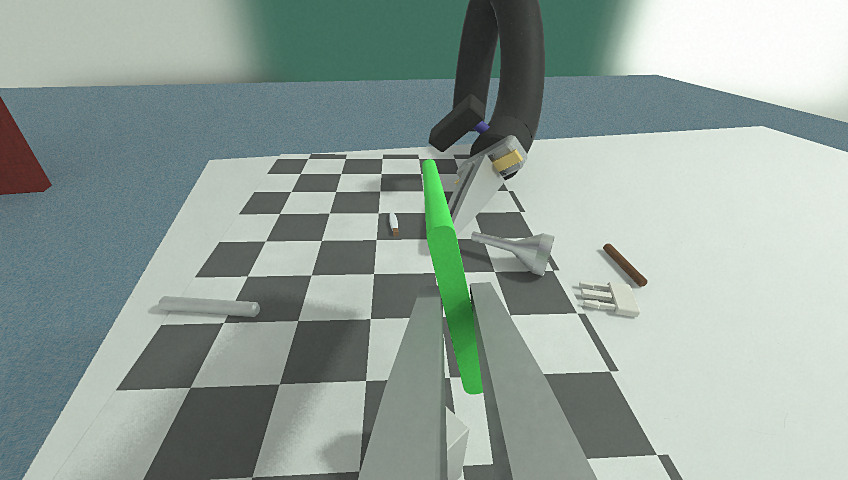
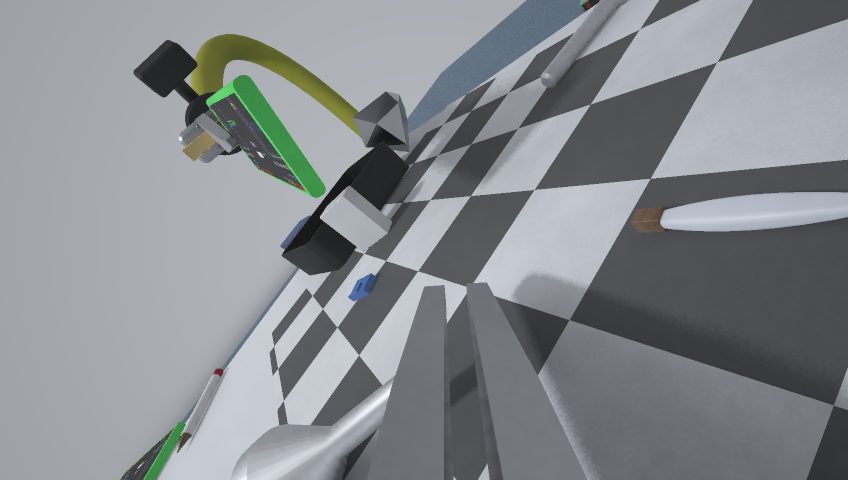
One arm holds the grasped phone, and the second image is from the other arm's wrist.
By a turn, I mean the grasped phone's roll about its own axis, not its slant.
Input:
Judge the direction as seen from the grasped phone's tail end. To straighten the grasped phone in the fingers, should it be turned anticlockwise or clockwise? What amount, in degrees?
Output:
Clockwise, 8°

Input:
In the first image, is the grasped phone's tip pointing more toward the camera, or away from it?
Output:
Away
